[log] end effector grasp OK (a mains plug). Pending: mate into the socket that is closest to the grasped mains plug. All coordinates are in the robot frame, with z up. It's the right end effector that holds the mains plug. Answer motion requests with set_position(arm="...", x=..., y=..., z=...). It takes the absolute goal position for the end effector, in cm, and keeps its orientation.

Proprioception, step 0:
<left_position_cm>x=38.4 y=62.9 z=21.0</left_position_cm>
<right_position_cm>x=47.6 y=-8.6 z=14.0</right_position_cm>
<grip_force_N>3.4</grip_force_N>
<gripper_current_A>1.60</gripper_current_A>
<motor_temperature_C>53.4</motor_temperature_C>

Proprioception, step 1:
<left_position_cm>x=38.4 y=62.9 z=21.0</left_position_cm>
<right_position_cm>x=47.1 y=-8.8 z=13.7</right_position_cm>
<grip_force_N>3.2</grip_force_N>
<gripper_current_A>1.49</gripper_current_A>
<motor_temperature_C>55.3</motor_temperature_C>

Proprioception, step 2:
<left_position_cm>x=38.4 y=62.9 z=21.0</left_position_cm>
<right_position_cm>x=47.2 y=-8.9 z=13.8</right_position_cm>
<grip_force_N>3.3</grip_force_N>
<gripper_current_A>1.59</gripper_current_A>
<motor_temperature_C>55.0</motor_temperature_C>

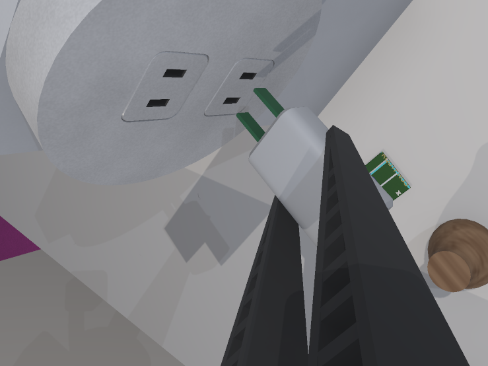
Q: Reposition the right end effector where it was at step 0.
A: set_position(arm="right", x=47.6, y=-8.6, z=14.0)
